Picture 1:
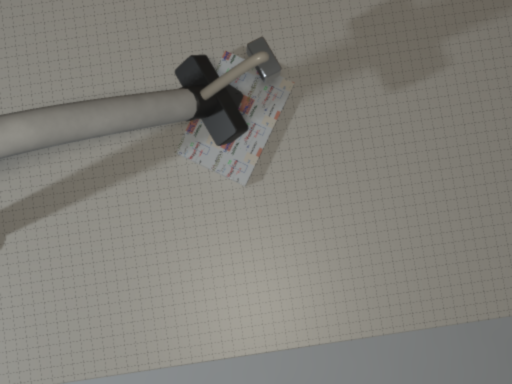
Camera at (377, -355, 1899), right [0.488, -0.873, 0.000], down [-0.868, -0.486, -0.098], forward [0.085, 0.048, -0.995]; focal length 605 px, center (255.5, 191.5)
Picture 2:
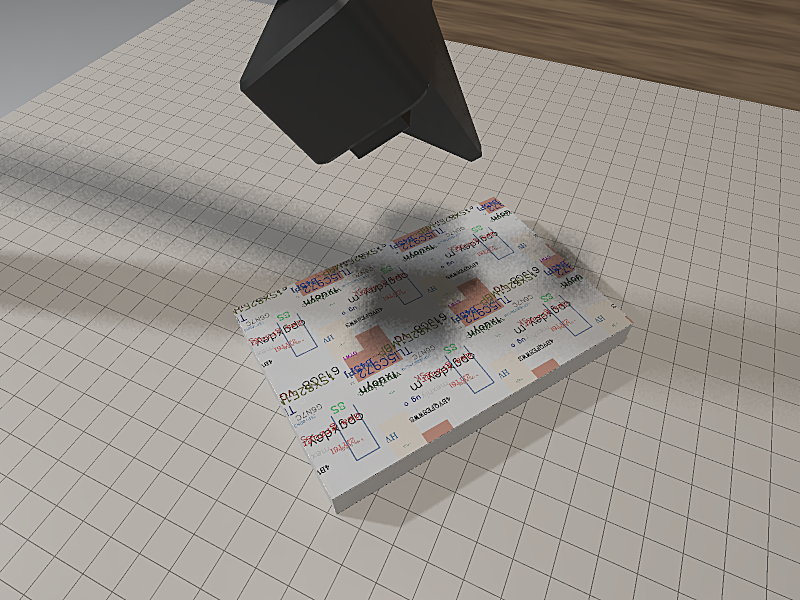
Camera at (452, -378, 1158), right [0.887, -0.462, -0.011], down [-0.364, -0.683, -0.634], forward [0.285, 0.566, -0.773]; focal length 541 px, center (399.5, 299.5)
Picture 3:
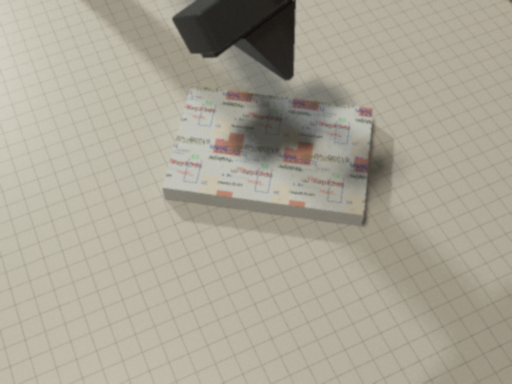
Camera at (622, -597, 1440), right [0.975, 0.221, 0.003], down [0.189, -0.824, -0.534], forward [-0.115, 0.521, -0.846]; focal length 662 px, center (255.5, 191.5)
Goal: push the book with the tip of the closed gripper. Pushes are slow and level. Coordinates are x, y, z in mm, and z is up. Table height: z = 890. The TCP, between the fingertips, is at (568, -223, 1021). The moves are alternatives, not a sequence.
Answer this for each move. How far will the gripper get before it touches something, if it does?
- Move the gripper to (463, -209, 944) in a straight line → All the way
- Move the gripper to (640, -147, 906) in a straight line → About 148 mm
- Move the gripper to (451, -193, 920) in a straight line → All the way
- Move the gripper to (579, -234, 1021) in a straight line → All the way
